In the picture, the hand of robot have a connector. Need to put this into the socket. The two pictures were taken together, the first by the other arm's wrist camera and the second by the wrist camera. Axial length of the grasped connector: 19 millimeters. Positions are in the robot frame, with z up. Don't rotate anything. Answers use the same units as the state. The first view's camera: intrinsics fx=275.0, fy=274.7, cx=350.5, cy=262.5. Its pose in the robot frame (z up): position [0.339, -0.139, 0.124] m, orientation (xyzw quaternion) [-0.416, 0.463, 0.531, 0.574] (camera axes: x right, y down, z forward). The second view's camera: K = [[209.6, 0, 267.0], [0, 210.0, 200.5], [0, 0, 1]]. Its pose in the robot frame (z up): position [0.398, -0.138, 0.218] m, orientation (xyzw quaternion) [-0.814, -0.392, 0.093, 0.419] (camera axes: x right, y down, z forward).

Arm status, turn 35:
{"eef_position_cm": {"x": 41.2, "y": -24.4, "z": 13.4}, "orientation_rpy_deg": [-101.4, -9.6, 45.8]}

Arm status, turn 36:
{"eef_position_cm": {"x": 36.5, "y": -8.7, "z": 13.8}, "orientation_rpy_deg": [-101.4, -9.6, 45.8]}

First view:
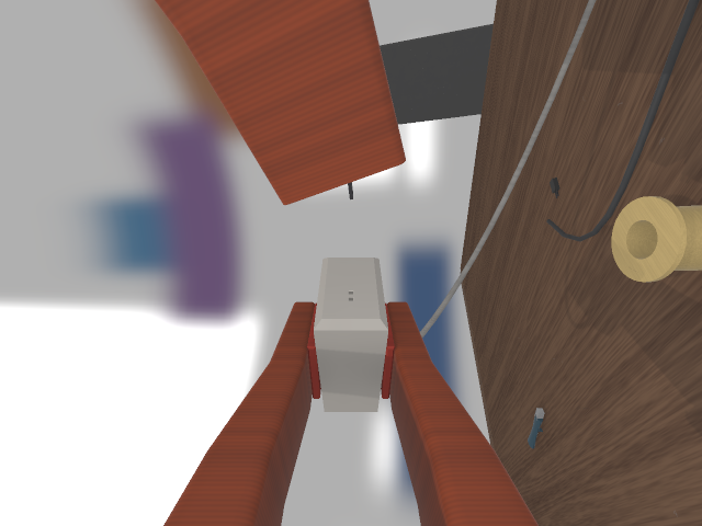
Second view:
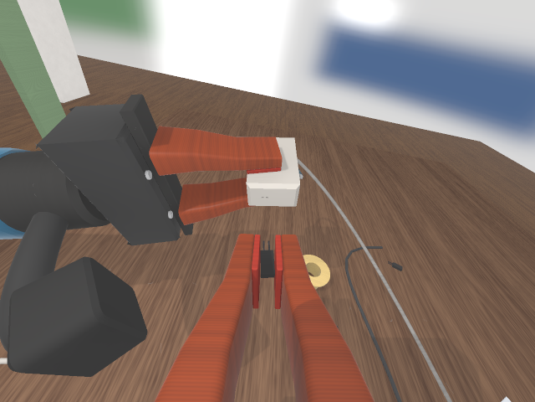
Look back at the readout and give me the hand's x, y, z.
{"x": 36.5, "y": -8.7, "z": 13.8}
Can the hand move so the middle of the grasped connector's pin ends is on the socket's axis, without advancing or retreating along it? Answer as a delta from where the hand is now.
{"x": -0.1, "y": -0.1, "z": 0.0}
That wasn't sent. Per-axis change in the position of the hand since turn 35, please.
{"x": -4.7, "y": 15.7, "z": 0.4}
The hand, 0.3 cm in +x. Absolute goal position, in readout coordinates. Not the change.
{"x": 36.8, "y": -8.7, "z": 13.8}
